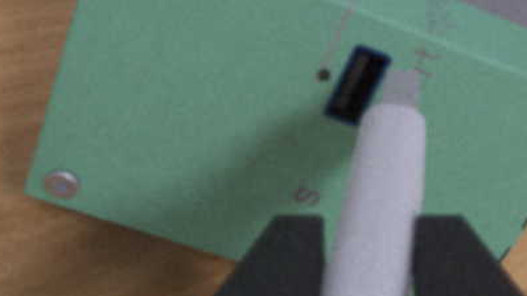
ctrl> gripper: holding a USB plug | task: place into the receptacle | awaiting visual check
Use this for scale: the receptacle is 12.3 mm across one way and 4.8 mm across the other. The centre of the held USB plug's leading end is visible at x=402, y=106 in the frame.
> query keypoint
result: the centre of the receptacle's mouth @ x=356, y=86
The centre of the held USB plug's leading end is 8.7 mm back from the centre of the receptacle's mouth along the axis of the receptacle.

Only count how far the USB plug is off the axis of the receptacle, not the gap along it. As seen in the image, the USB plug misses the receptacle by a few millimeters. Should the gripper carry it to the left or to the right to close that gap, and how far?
To the left, 6.4 mm

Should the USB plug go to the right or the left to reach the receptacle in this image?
The left

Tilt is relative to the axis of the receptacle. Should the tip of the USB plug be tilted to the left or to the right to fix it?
The tip should be tilted to the left.

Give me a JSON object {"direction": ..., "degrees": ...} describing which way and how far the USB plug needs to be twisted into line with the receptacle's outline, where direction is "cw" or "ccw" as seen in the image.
{"direction": "cw", "degrees": 23}

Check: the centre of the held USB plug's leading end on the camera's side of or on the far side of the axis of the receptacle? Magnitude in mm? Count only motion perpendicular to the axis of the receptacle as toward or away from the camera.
camera's side, 1.8 mm

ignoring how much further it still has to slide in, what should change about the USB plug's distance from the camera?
make it farther

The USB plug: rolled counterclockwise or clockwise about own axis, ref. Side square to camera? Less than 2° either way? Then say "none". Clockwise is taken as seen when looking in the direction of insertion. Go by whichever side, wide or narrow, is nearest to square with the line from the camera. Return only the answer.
counterclockwise

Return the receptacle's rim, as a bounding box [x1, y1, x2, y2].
[326, 47, 388, 123]

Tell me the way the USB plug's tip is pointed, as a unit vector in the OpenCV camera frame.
[0.12, -0.56, 0.82]

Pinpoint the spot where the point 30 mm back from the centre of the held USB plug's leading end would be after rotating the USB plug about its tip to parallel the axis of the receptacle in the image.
x=410, y=248

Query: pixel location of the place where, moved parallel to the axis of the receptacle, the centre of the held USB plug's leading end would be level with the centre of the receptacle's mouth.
x=400, y=75
